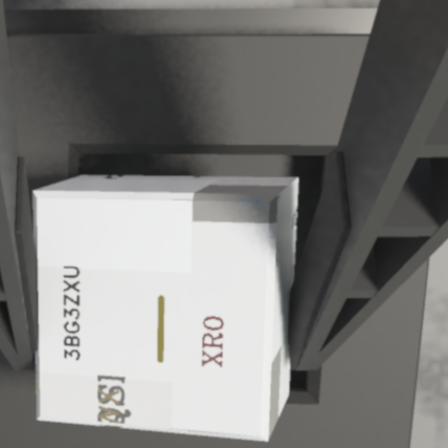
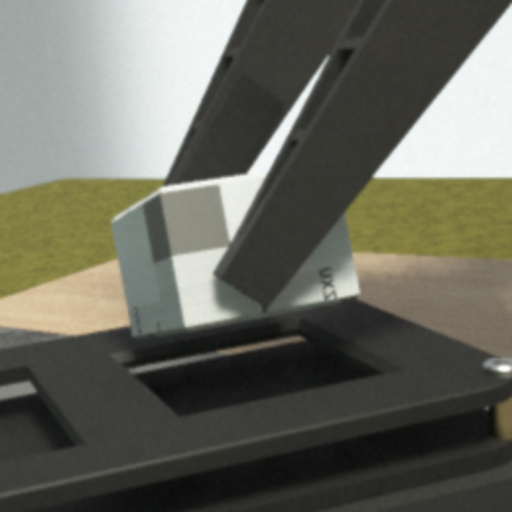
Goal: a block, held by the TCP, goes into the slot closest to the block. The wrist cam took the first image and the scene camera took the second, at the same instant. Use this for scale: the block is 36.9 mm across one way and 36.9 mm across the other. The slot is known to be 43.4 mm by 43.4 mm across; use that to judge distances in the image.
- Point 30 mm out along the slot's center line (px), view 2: (234, 219)
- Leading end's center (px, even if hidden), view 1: (185, 283)
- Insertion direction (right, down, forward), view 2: [0.11, 0.95, 0.29]
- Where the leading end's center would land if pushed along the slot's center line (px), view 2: (243, 357)
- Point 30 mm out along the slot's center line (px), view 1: (213, 313)
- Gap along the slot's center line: 8 mm
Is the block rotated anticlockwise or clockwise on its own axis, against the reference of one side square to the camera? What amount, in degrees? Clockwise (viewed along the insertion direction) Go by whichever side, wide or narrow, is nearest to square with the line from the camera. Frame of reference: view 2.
Anticlockwise, 21.7°
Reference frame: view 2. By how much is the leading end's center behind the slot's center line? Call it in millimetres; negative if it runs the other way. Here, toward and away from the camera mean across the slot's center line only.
3
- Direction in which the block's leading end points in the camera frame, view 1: [0.36, -0.25, 0.90]
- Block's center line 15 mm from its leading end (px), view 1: (166, 299)
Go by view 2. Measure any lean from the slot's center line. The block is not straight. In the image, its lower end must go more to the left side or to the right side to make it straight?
left
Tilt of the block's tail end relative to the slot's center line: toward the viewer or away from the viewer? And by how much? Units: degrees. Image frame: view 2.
Away, 15.1°
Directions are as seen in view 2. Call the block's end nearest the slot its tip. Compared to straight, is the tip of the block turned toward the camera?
Yes
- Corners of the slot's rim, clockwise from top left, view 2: (119, 354), (297, 320), (392, 368), (183, 412)
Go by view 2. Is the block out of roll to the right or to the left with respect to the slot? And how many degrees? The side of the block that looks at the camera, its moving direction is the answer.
Right, 1.5°
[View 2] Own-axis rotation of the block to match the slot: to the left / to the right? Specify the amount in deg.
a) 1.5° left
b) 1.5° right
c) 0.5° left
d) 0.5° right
a
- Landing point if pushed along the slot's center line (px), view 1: (181, 274)
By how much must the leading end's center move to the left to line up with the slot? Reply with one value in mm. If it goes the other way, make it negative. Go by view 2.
-1
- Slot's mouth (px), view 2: (246, 361)
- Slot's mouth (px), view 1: (196, 276)
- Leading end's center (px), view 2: (240, 321)
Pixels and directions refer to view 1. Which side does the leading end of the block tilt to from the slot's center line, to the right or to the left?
Right
